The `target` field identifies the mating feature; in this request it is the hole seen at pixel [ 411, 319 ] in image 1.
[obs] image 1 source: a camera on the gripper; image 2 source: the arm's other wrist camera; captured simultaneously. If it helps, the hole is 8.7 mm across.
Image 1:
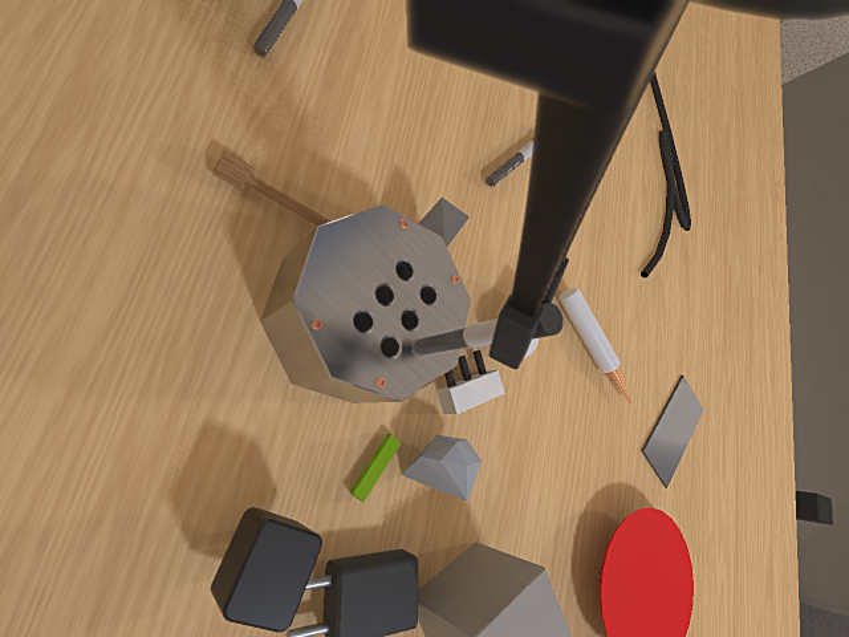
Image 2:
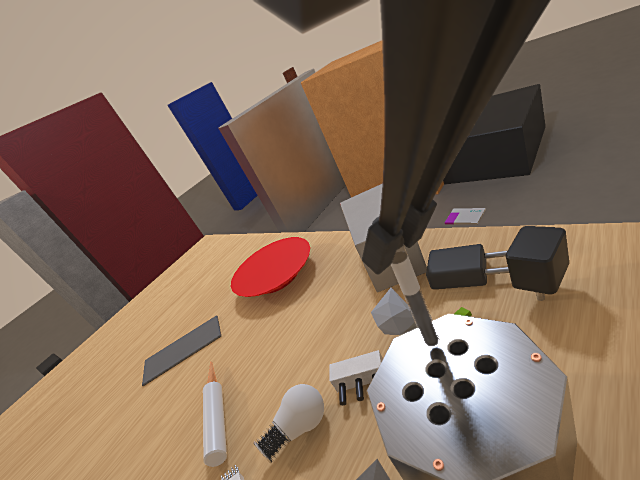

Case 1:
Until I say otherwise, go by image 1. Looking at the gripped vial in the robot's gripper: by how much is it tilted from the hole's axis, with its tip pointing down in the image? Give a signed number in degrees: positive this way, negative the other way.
0
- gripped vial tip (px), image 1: (418, 347)
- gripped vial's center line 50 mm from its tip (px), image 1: (493, 331)
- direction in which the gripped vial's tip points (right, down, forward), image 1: [-0.53, 0.16, 0.84]
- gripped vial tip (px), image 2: (432, 342)
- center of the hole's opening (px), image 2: (435, 368)
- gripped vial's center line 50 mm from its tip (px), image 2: (403, 269)
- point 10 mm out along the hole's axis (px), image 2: (430, 355)
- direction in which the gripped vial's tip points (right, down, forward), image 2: [0.41, 0.78, 0.47]
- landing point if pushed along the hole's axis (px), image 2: (434, 347)
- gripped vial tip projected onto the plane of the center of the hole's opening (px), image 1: (414, 348)
